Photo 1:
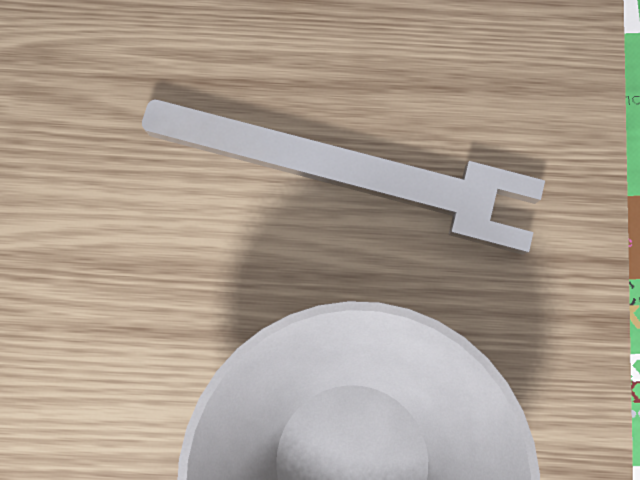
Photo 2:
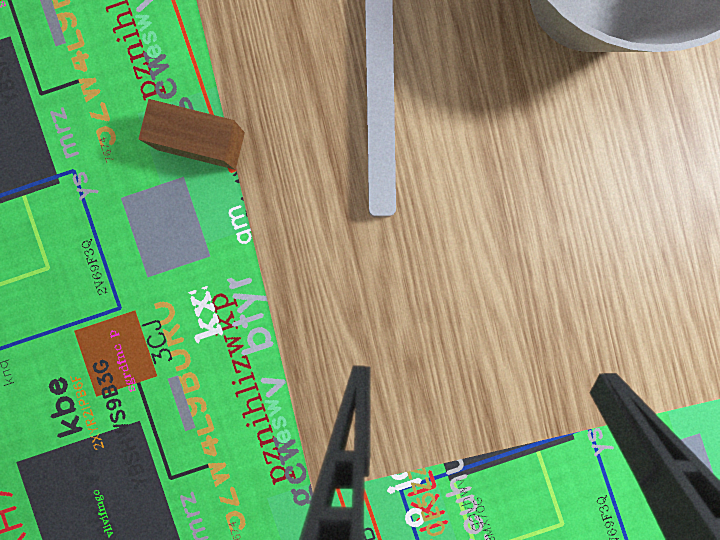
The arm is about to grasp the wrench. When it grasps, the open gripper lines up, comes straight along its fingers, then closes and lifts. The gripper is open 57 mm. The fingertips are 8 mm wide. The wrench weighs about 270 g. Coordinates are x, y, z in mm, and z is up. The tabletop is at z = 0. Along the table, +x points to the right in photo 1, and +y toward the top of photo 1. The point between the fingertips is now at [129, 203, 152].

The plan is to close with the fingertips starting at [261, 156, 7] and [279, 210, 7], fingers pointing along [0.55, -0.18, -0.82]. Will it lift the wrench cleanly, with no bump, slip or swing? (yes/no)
yes
